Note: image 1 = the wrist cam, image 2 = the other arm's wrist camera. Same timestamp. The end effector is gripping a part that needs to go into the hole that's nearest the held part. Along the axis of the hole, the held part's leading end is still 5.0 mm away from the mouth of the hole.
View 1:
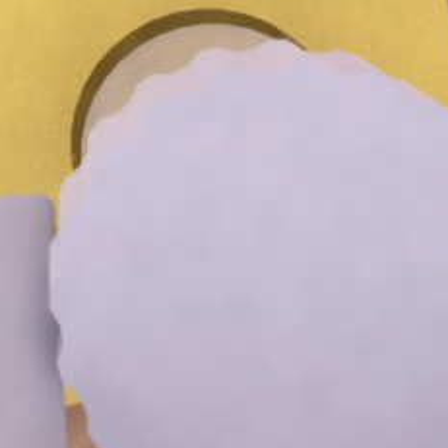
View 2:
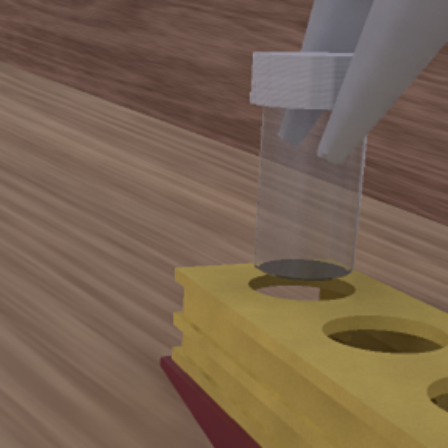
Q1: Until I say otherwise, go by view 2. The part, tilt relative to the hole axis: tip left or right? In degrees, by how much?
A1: 0.0°

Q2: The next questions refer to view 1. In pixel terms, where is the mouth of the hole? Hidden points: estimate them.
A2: [207, 144]

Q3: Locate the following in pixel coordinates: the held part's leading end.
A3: [211, 152]

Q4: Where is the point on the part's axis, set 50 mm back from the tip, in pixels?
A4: [278, 273]

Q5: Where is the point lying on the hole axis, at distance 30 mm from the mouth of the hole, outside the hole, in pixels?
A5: [239, 202]

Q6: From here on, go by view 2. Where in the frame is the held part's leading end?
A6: [302, 269]

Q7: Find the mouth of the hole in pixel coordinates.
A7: [301, 286]

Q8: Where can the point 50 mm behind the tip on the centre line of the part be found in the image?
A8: [317, 89]

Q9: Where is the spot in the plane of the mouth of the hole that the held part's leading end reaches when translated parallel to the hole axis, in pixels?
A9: [301, 286]

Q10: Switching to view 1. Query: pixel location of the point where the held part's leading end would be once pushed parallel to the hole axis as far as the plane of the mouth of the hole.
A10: [207, 144]
